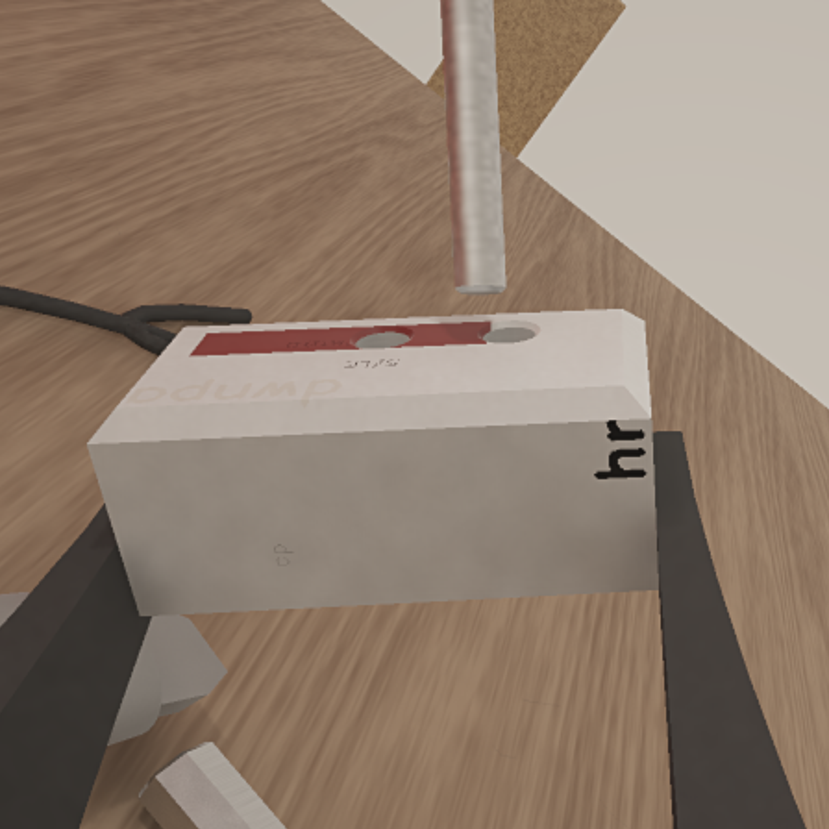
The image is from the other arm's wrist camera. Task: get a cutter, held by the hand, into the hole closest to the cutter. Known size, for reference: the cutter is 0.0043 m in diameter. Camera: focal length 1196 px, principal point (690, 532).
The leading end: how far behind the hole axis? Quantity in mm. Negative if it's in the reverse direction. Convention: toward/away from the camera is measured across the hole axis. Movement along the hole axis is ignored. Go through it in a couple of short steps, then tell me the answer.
Leading end at (480, 293), hole at (509, 331)
Gap along the axis ≈ 3.5 mm
Pushed straight in, it lands at (485, 332)
Its miss has a component of 1.6 px away from the viewer
Scale that way ≈ 4.2 px/mm
Offset = 1.6 / 4.2 = 0.4 mm
=> 0.4

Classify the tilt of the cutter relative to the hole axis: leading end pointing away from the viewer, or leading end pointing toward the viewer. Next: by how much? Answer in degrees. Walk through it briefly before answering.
If it were straight, the cutter would be seen about 71° from end-on
It's seen about 95° from end-on
Its tail end leans 95 - 71 = 24° away from the viewer, so its leading end points toward the viewer
=> 24 degrees toward

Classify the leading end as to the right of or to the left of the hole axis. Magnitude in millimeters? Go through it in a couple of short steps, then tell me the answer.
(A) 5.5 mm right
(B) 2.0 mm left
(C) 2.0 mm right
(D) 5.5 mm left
Leading end at (480, 293), hole at (509, 331)
Gap along the axis ≈ 3.5 mm
Pushed straight in, it lands at (485, 332)
Its miss has a component of 24.0 px to the left
Scale that way ≈ 11.86 px/mm
Offset = 24.0 / 11.86 = 2.0 mm
=> B
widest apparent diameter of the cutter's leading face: 41 px
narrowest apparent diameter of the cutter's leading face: 4 px
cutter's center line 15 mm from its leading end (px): (471, 108)
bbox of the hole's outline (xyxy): [482, 322, 535, 341]
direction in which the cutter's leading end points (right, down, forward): [0.03, 0.99, 0.11]
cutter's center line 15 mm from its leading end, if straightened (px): (459, 106)
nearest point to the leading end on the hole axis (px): (505, 292)
